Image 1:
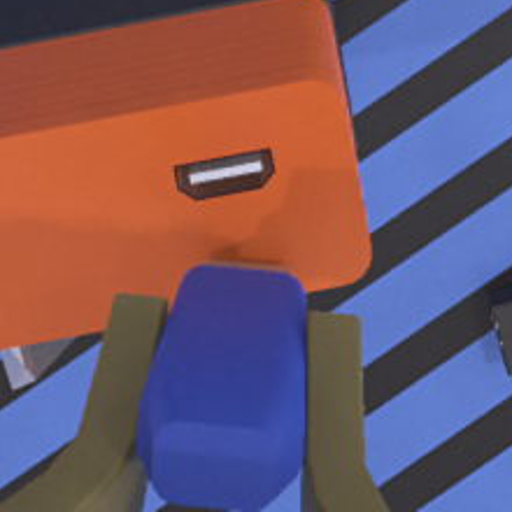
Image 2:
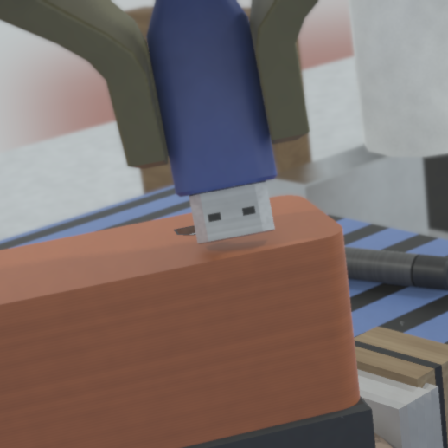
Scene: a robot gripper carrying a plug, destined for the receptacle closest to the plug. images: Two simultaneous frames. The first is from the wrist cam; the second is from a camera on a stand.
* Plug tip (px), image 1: [246, 279]
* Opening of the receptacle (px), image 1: [225, 175]
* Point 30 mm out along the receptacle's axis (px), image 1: [210, 332]
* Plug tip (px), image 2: [236, 237]
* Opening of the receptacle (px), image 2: [215, 225]
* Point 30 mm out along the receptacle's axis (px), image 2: [193, 70]
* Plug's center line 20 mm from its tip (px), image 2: [215, 126]
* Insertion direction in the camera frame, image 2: [0.13, 0.94, 0.32]
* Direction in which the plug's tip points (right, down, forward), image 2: [0.18, 0.98, 0.04]
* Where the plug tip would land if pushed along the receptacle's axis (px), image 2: [237, 246]
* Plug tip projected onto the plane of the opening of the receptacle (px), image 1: [247, 270]
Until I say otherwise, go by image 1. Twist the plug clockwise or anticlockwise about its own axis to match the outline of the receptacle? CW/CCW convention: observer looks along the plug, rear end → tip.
Anticlockwise
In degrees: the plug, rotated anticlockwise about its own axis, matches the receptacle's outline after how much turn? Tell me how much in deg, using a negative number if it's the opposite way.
14
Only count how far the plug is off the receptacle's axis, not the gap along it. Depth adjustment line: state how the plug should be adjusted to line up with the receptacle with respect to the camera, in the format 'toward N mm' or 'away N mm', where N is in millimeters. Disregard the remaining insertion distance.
toward 14.5 mm
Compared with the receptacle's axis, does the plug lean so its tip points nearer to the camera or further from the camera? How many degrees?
16° further
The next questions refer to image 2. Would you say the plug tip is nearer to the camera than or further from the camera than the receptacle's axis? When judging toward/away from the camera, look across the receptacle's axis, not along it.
Nearer
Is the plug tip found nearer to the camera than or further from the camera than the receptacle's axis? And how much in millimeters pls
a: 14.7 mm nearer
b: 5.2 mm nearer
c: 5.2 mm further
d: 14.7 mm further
a
